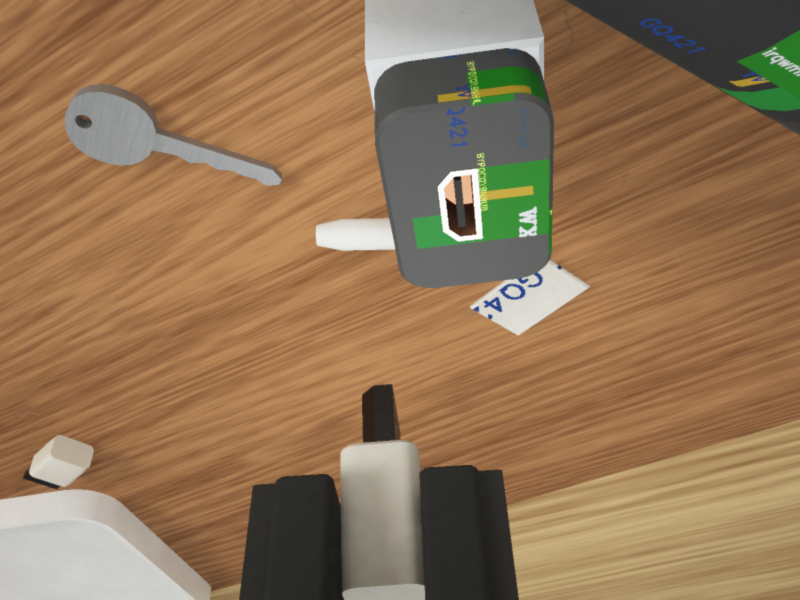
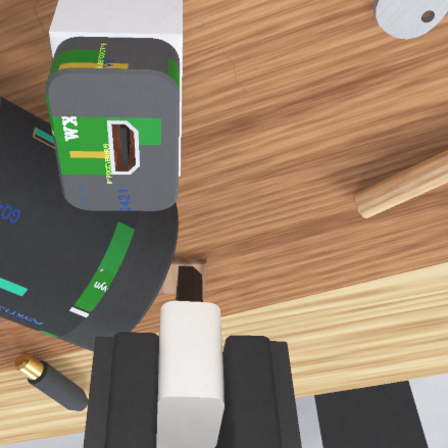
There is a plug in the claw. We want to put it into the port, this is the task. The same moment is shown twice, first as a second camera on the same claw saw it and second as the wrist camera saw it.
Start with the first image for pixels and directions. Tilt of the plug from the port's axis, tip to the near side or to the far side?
Near side
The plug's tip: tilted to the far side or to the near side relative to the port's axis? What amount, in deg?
5 degrees to the near side
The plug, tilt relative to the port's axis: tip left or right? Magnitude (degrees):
1 degree left
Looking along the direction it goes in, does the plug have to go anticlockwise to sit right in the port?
Yes
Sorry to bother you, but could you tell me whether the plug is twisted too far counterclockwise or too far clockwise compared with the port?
Clockwise
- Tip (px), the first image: [381, 408]
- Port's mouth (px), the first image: [460, 207]
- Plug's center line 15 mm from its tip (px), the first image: [384, 507]
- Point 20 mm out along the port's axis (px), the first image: [470, 289]
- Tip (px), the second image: [188, 291]
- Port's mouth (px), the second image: [124, 148]
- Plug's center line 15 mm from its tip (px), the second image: [188, 357]
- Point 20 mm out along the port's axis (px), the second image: [117, 208]
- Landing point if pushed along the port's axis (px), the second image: [186, 150]
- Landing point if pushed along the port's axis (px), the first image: [377, 215]
